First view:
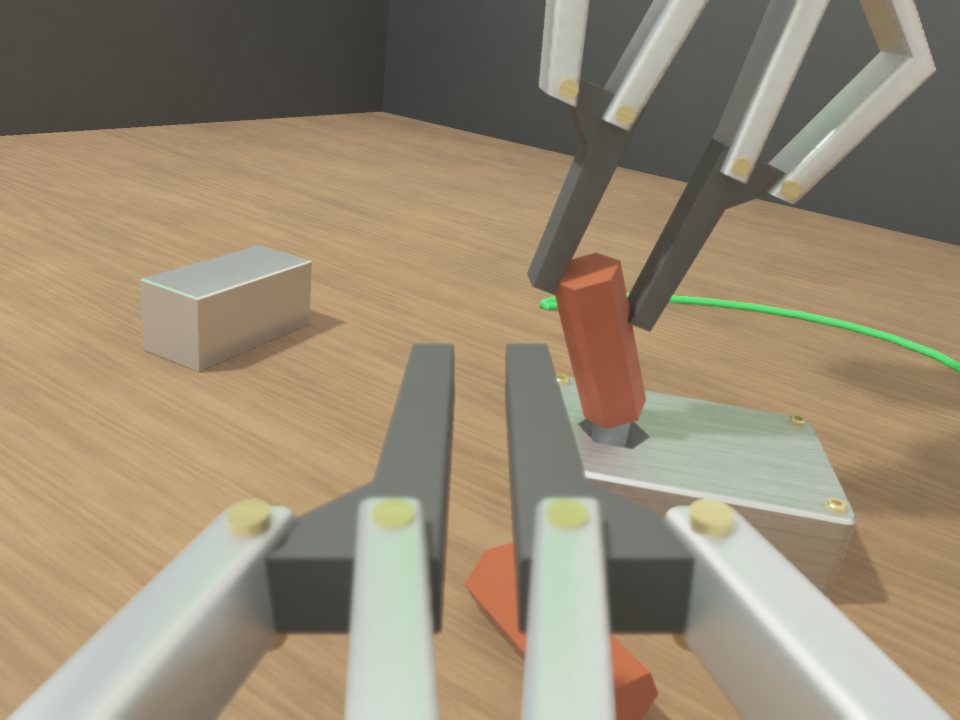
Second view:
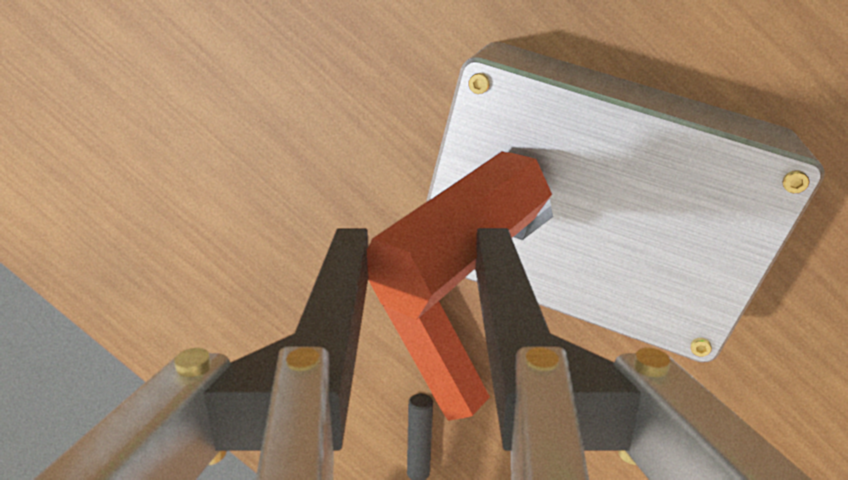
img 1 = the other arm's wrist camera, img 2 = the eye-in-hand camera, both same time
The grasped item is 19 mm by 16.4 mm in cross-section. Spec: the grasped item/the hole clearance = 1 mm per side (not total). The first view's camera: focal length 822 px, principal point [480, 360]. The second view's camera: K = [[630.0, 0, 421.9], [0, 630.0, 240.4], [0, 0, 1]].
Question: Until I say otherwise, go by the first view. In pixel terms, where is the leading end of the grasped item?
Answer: [615, 408]
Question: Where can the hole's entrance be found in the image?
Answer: [613, 430]
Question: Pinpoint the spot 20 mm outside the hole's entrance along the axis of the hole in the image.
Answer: [627, 367]
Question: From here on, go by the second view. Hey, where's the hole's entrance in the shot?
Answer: [513, 203]
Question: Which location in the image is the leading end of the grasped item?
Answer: [518, 185]
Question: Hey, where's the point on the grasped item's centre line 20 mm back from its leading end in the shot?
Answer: [472, 220]
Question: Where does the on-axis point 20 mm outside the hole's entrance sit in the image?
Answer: [500, 235]
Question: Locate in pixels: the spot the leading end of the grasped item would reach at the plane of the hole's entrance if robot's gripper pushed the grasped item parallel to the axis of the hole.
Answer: [520, 179]
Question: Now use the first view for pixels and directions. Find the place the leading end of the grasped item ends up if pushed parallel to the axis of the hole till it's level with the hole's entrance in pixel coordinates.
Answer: [612, 419]
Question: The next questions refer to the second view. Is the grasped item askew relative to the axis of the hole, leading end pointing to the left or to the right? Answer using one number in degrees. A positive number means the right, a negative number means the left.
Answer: 19
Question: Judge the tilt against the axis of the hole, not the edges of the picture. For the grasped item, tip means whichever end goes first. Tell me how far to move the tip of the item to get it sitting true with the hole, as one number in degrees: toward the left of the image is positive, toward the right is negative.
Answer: 19°
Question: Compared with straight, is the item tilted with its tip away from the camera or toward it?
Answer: It's tilted with its tip toward the camera.
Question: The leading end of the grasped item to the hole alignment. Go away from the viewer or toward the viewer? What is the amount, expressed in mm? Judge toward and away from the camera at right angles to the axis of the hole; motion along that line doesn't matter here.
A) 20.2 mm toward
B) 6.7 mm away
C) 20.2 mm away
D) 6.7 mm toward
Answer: B
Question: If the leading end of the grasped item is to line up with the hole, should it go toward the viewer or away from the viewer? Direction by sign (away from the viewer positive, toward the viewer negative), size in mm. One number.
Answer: 6.7
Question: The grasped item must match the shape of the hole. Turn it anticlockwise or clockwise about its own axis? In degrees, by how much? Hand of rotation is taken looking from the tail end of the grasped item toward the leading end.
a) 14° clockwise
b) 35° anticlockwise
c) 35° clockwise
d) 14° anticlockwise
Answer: a
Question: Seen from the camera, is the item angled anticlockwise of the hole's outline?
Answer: Yes
